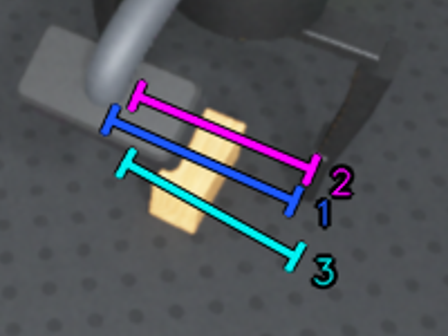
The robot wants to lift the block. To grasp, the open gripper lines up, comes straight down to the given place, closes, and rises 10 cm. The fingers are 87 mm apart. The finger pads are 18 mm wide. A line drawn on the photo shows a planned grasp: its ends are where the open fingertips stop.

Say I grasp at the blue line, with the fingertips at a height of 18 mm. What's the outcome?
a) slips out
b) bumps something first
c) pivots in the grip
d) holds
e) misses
d
